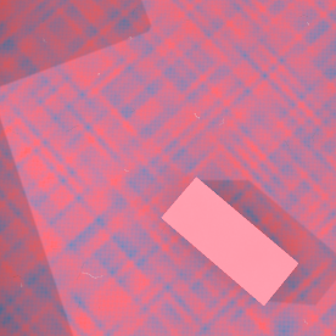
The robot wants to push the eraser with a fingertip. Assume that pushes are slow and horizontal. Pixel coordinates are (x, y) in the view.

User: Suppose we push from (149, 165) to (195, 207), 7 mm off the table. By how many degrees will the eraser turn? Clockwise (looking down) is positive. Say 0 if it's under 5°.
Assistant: 0
